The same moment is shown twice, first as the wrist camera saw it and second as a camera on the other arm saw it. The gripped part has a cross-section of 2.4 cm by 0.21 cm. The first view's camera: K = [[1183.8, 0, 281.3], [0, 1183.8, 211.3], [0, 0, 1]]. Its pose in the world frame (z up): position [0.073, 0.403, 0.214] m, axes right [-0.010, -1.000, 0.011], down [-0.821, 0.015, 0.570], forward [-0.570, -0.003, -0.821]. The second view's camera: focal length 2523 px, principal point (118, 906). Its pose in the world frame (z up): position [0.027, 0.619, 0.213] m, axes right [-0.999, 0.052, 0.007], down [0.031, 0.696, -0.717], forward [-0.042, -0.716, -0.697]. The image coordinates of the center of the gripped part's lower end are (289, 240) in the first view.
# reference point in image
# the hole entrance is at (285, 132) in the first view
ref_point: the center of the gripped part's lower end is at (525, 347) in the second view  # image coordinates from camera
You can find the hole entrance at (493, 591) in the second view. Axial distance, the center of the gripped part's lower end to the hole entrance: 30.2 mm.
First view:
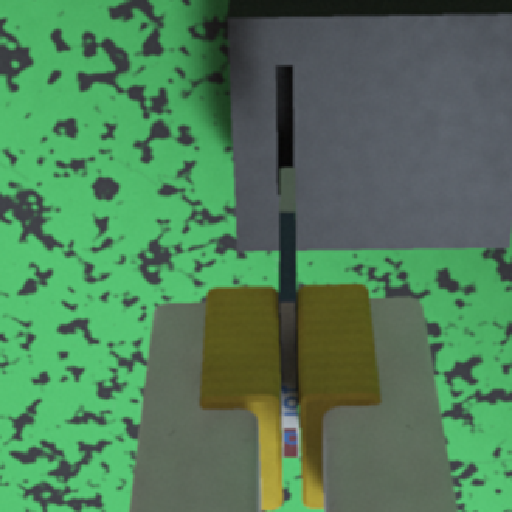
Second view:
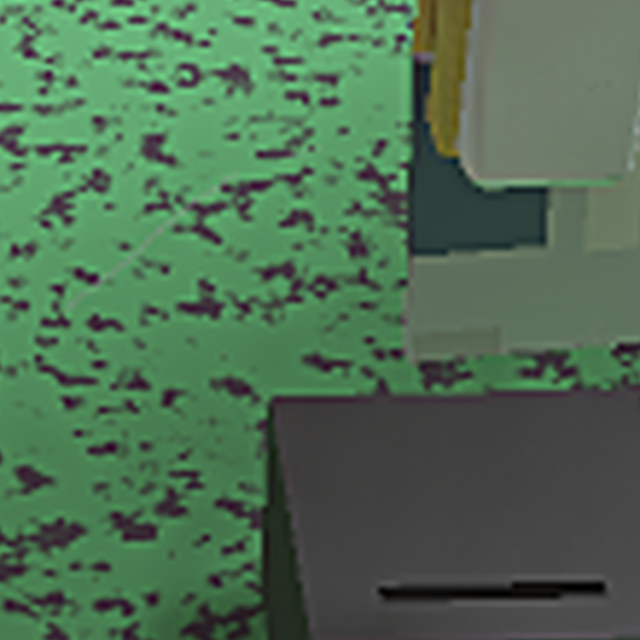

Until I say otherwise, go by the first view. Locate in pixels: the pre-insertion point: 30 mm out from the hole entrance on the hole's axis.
(287, 240)

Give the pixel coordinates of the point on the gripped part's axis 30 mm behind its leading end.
(289, 373)

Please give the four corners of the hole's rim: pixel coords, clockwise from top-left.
(275, 65), (293, 65), (294, 194), (277, 195)

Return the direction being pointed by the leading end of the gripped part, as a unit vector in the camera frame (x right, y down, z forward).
[0.00, -0.51, 0.86]

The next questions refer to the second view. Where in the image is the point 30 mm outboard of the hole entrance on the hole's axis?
(526, 350)

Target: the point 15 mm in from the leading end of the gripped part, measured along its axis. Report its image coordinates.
(533, 213)

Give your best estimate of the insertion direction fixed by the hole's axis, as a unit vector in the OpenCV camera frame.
[-0.01, 0.72, 0.70]

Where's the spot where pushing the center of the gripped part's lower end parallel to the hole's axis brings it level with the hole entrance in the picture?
(492, 590)

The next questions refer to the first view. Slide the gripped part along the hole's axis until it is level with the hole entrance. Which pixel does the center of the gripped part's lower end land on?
(286, 132)

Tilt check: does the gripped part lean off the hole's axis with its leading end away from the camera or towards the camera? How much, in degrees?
Away, 4 degrees

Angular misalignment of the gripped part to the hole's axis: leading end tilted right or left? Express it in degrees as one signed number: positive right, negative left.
1

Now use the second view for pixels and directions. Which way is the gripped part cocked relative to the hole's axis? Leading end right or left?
Right

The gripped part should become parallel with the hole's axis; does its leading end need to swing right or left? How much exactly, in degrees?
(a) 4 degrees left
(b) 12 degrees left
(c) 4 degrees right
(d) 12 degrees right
a
